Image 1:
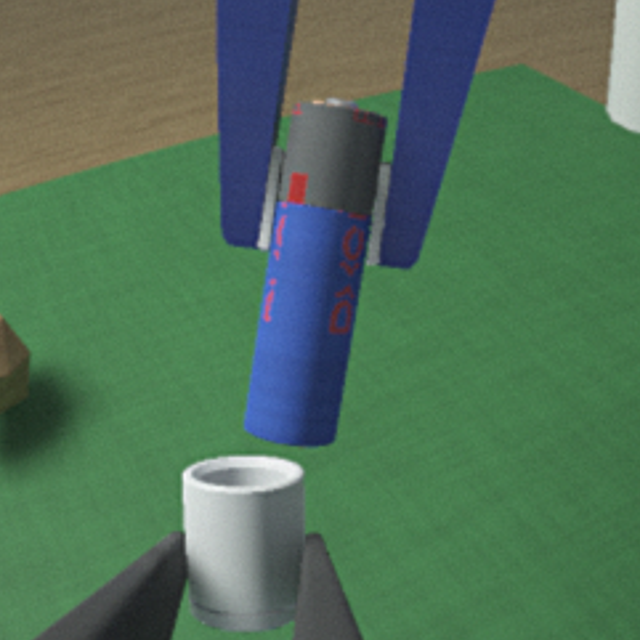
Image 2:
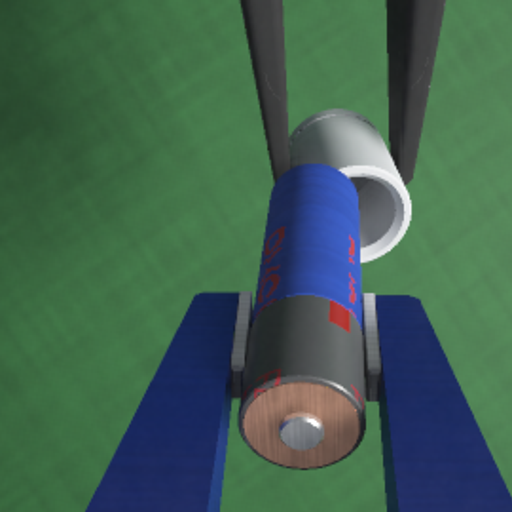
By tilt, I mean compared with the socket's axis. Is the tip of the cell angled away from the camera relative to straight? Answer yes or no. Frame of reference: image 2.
yes
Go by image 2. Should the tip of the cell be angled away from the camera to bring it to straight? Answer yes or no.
no
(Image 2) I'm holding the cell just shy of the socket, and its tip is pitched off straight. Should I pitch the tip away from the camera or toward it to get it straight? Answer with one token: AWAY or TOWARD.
TOWARD
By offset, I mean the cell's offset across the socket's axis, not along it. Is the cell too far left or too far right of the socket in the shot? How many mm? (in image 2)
Left, 6 mm
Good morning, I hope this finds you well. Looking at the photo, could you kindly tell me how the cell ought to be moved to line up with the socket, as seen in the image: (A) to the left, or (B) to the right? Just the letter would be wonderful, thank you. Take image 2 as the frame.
B
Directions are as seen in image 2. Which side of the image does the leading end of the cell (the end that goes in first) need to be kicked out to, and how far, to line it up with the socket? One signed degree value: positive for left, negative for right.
9°
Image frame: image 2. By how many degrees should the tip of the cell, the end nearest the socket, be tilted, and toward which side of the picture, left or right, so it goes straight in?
9° to the left
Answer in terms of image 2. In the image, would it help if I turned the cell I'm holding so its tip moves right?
No
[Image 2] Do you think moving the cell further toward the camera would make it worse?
Yes
